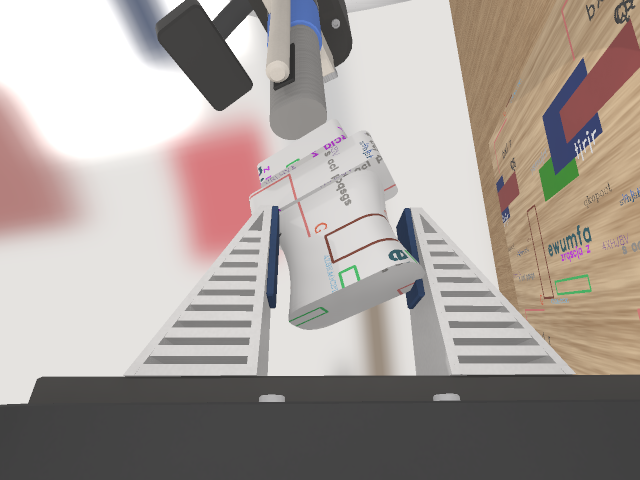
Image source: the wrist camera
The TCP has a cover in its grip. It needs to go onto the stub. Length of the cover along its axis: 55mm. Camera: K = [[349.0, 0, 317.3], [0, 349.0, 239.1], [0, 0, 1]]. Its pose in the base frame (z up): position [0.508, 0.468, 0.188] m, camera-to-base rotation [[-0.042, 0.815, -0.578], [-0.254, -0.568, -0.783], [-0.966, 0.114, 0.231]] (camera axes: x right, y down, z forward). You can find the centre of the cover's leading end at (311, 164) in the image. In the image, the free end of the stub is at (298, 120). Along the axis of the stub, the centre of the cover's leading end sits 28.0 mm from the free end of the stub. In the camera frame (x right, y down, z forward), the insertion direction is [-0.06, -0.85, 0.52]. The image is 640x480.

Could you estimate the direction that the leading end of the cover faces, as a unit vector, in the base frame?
[-0.96, 0.05, 0.27]

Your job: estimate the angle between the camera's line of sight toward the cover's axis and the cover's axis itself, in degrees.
43°

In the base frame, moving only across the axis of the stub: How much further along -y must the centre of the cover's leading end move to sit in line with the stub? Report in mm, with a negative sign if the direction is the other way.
2

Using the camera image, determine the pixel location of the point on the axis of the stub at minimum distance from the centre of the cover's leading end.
(300, 171)

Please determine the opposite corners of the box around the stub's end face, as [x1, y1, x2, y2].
[270, 98, 327, 140]

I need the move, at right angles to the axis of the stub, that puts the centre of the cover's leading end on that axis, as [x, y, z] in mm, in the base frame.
[0.2, -2.2, 4.7]

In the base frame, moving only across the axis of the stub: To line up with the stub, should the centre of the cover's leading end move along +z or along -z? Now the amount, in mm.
+z, 5 mm

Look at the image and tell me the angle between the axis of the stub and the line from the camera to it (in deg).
40°

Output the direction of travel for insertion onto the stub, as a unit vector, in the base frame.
[-0.99, 0.09, 0.08]

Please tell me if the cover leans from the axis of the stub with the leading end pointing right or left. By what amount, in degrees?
Left, 10°

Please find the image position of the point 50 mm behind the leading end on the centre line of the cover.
(350, 282)

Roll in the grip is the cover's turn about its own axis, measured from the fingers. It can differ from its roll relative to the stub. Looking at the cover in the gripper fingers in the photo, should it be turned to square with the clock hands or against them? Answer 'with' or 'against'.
with

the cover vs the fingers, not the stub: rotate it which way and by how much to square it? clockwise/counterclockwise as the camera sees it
clockwise, 30°

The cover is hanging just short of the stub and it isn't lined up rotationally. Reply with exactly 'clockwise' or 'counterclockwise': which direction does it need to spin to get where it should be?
clockwise

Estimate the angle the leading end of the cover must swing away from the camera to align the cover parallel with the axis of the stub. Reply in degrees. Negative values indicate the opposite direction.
-5

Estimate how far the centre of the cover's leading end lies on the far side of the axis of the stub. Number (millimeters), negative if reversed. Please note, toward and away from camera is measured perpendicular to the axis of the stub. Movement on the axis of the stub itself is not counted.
-3

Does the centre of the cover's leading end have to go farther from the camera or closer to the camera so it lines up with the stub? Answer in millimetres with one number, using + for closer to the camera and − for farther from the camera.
-3

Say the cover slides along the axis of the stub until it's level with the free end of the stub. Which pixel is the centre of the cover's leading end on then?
(307, 113)

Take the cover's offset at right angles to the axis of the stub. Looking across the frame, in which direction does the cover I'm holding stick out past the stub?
To the right.

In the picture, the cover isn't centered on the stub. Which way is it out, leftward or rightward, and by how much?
Rightward, 4 mm
